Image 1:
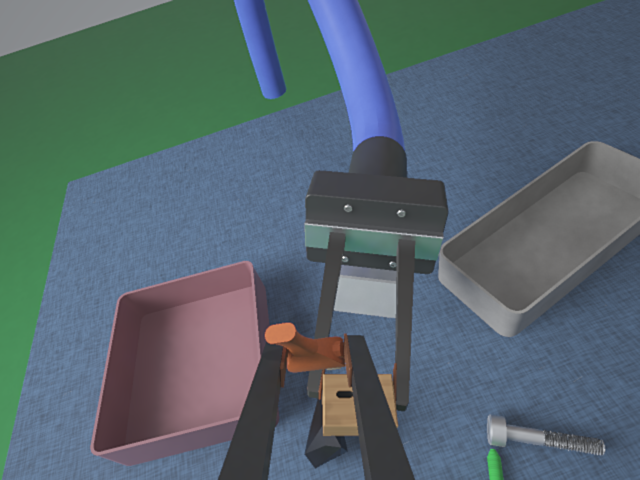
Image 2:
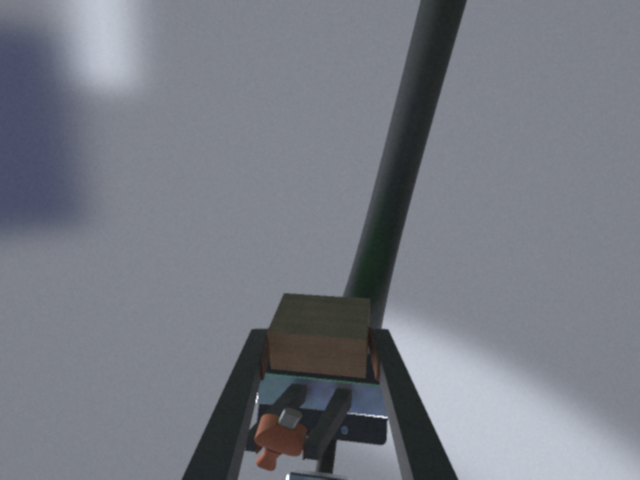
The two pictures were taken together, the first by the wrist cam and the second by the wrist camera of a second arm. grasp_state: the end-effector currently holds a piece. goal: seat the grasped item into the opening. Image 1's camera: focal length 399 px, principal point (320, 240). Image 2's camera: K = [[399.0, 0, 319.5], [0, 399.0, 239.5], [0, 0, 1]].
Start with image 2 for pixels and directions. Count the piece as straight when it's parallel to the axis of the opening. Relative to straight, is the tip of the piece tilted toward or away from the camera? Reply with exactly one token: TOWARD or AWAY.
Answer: TOWARD

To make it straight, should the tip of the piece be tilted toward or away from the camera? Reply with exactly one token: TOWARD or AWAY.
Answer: AWAY

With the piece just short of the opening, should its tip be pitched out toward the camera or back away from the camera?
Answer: Back away from the camera

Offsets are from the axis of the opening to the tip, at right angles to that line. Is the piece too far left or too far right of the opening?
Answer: left

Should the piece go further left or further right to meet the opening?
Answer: right

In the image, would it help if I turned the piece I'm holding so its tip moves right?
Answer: No

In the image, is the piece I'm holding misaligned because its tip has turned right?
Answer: Yes
